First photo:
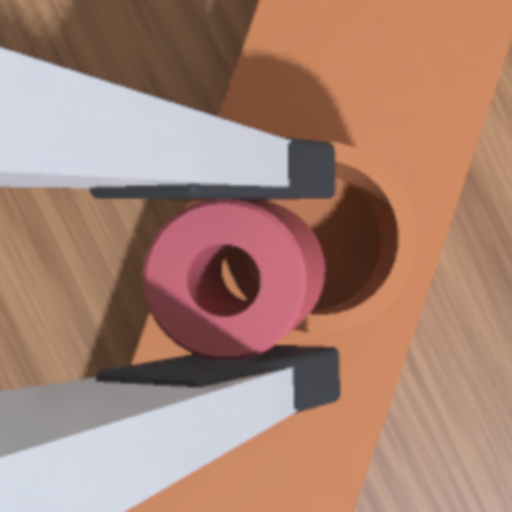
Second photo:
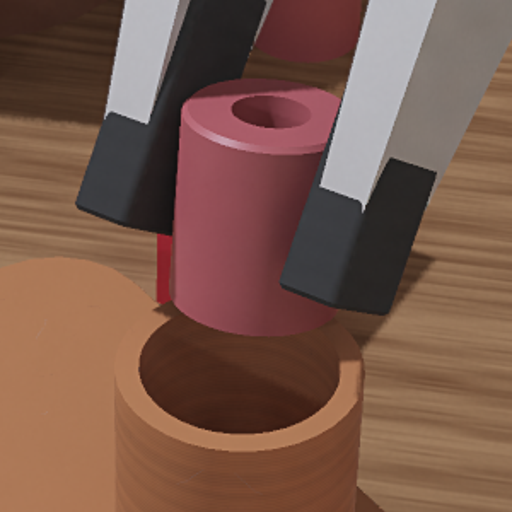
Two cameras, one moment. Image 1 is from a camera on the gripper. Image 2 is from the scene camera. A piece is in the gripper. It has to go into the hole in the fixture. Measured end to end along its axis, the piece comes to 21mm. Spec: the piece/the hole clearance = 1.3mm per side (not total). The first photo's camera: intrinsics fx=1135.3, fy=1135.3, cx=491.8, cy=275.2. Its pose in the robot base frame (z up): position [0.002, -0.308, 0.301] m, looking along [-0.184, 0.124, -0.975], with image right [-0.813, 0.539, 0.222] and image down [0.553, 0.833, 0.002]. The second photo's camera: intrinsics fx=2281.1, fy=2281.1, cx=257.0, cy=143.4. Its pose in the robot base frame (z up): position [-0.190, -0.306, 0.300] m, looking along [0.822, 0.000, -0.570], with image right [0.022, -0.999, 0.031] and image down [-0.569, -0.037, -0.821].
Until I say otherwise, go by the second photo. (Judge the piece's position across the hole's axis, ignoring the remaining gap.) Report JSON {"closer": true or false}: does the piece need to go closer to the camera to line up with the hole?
{"closer": true}

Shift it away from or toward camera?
Toward

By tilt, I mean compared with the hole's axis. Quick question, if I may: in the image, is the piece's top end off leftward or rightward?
It is off 3° rightward.

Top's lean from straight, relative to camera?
10° away from the camera.

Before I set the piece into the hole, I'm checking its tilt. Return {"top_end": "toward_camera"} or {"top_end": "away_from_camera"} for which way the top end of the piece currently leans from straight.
{"top_end": "away_from_camera"}
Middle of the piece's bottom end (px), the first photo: (254, 269)
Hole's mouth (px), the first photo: (321, 237)
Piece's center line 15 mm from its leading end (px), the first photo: (233, 277)
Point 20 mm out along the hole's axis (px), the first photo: (334, 232)
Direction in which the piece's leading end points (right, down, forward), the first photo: [-0.05, -0.06, 1.00]
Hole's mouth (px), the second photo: (239, 366)
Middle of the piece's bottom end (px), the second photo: (254, 293)
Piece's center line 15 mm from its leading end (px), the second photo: (266, 165)
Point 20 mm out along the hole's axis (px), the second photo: (245, 209)
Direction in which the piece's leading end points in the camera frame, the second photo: [-0.08, 0.91, 0.41]
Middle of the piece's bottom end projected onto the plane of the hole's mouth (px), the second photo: (254, 306)
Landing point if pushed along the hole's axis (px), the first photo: (254, 269)
